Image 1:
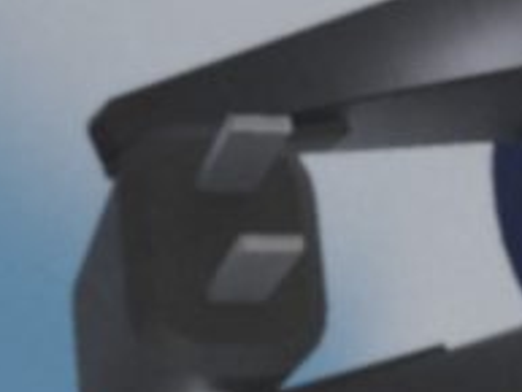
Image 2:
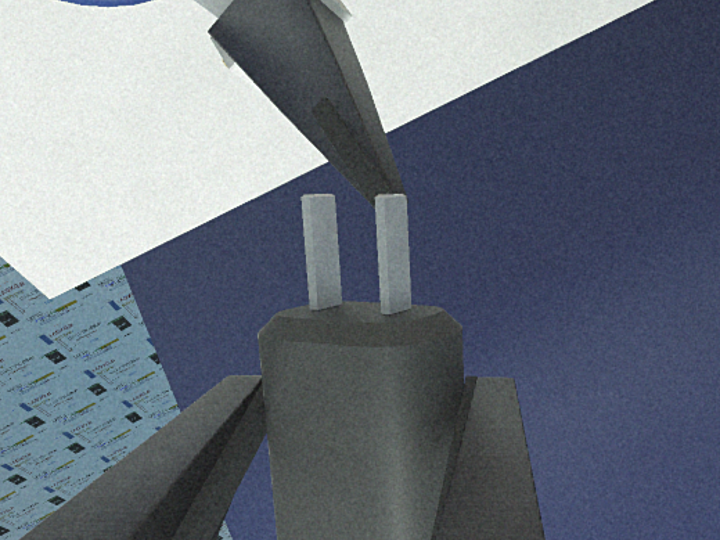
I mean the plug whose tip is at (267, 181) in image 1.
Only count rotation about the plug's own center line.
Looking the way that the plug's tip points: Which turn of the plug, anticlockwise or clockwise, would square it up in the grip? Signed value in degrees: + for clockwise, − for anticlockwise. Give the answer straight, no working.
+18
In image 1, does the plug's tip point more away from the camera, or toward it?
toward
